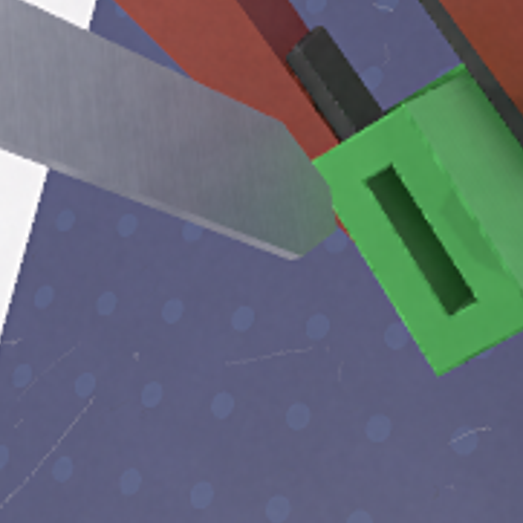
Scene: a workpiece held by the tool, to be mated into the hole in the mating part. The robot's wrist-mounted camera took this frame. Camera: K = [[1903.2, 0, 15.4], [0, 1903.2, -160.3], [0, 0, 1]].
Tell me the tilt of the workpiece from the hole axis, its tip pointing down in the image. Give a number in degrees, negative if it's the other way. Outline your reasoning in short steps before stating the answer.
Tip at (330, 209)
30 mm back along its center line: (148, 131)
If it were straight, that would be at (223, 274)
The difference has a component of 128.2 px up in the image
At about 11.9 px/mm, that's 128.2 / 11.9 = 10.8 mm
Its back end leans asin(10.8 / 30) = 21° that way, so its tip points down in the image
Answer: 21
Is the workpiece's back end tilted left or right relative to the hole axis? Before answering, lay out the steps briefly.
Tip at (330, 209)
30 mm back along its center line: (148, 131)
If it were straight, that would be at (223, 274)
The difference has a component of 89.5 px left
At about 11.2 px/mm, that's 89.5 / 11.2 = 8.0 mm
Its back end leans asin(8.0 / 30) = 15° that way, so its tip points right
Answer: Left
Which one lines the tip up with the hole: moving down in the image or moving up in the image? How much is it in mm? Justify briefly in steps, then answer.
Tip at (330, 209), hole at (420, 241)
Gap along the axis ≈ 8.9 mm
Pushed straight in, it lands at (357, 193)
Its miss has a component of 41.9 px up in the image
Scale that way ≈ 10.0 px/mm
Offset = 41.9 / 10.0 = 4.2 mm
Answer: 4.2 mm down
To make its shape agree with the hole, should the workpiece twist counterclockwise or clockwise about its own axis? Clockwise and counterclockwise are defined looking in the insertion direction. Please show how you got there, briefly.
Across its tip, its midline runs from (327, 187) to (334, 230)
Matched to the hole, that would run from (323, 189) to (338, 228)
So it's rolled about 14° clockwise
Answer: Counterclockwise
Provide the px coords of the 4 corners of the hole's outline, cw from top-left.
(364, 182), (391, 165), (477, 301), (448, 317)
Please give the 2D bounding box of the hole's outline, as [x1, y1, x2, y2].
[364, 165, 477, 317]
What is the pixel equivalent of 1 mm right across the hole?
10.0
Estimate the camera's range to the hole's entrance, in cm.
19.7 cm
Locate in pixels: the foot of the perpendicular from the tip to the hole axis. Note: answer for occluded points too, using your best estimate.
(396, 259)
